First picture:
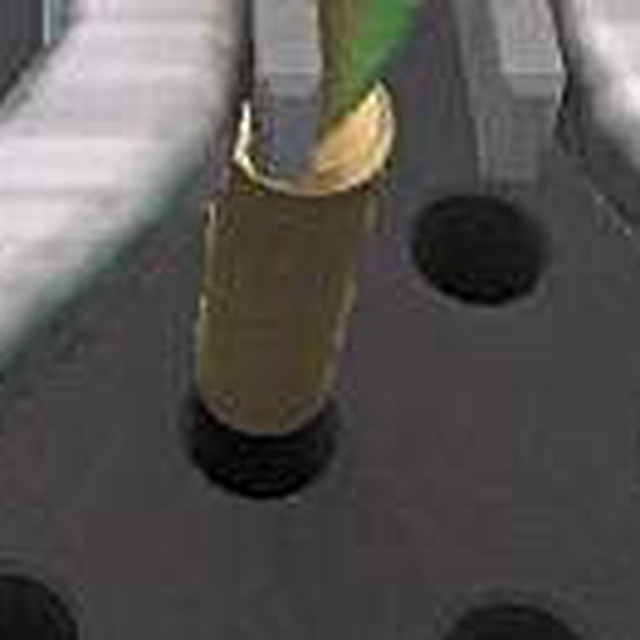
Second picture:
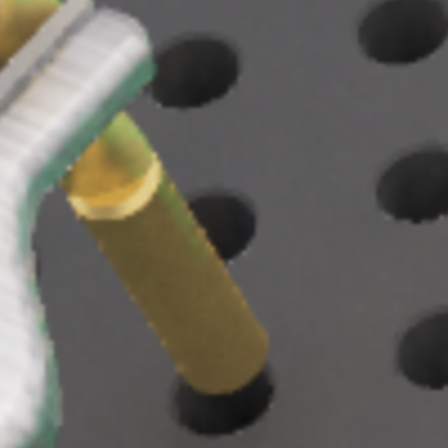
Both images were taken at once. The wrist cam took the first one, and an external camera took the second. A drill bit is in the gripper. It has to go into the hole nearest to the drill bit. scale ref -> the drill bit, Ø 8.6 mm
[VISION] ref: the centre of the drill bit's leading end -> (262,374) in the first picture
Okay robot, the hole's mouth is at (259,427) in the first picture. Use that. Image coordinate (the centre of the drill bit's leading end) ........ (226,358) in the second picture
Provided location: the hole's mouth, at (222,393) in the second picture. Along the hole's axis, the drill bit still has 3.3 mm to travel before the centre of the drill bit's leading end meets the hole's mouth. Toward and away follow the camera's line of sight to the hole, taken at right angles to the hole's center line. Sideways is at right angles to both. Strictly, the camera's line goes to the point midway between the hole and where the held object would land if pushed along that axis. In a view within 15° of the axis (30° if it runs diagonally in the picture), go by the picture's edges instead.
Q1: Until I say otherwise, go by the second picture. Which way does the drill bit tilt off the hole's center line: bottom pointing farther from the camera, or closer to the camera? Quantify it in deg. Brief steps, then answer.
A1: Bottom at (226,358)
50 mm back along its center line: (46,73)
If it were straight, that would be at (97,4)
The difference has a component of 43.5 px closer to the camera
At about 8.04 px/mm, that's 43.5 / 8.04 = 5.4 mm
Its rear end leans asin(5.4 / 50) = 6° that way, so its bottom points farther from the camera
=> 6° farther

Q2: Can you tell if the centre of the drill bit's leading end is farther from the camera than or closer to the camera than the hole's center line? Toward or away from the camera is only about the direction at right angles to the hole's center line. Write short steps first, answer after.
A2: The second picture: bottom at (226,358), hole at (222,393)
The first picture: bottom at (262,374), hole at (259,427)
Let g be the gap along the axis, d the offset away from the second picture's camera, and s the offset to the right in the second picture
s ≈ 1.5 mm
In the second picture it looks 2.9 mm out along the axis: 0.66 g + 0.75 d = 2.9
In the first picture it looks -0.1 mm across the axis (right is positive): -0.87 d + 0.5 s = -0.1
Solving: g = 3.3 mm, d = 1.0 mm
=> farther

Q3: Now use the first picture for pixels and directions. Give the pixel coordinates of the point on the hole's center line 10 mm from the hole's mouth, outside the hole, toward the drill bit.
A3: (267,339)

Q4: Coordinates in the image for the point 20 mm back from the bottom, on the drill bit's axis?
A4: (287,230)

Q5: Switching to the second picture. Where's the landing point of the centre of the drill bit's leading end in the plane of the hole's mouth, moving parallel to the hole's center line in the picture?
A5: (234,380)

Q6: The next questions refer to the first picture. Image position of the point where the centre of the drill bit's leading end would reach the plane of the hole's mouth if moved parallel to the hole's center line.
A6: (259,402)

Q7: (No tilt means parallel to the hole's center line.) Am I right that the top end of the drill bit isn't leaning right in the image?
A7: No

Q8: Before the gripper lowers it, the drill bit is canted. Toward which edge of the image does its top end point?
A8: Right

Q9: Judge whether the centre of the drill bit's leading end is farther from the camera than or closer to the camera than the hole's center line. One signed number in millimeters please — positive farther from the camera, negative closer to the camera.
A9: 1.8

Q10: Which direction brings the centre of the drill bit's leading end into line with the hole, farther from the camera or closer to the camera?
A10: closer
